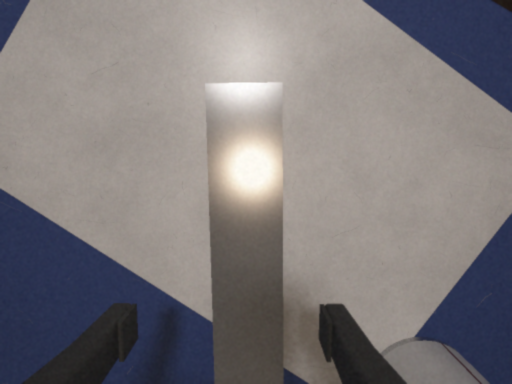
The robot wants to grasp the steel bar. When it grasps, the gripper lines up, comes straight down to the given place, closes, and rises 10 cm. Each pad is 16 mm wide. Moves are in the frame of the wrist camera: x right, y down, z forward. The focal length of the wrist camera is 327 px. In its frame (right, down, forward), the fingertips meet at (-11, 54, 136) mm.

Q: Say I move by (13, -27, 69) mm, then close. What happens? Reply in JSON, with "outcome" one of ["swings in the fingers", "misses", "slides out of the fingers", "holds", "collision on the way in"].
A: {"outcome": "holds"}

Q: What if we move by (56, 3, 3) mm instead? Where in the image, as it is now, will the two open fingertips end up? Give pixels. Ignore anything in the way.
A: (271, 324) and (448, 324)

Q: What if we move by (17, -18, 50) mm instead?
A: (200, 254) and (332, 255)

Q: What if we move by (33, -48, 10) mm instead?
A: (219, 203) and (387, 203)
